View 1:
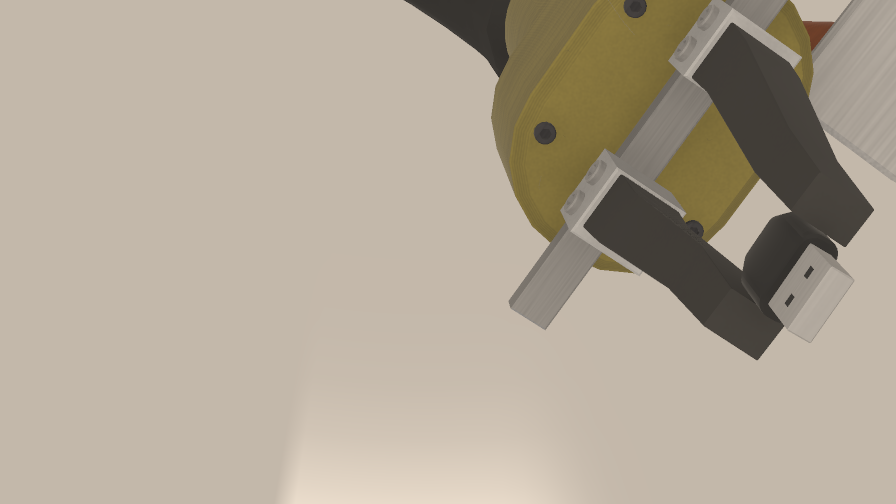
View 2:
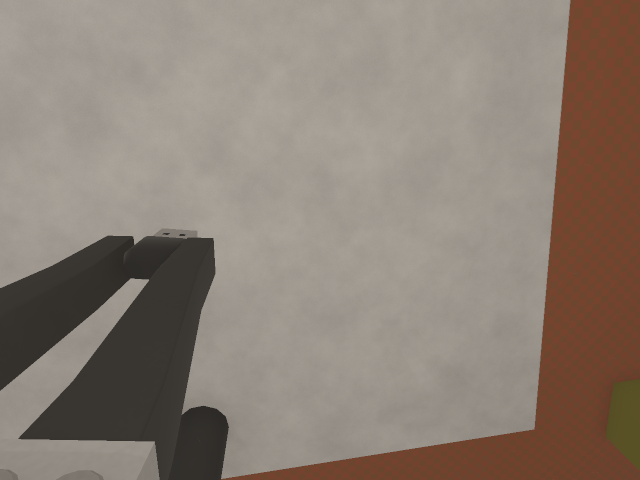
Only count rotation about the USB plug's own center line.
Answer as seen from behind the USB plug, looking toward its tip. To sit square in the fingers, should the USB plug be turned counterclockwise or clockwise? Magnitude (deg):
3 degrees counterclockwise
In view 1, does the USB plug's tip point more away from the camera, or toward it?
toward
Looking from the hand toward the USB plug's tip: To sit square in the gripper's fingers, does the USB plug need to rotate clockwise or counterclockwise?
counterclockwise
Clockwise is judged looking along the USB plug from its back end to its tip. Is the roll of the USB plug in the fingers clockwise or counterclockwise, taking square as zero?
clockwise
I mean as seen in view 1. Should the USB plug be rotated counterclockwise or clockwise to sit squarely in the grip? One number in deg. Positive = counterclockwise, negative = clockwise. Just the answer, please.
-3
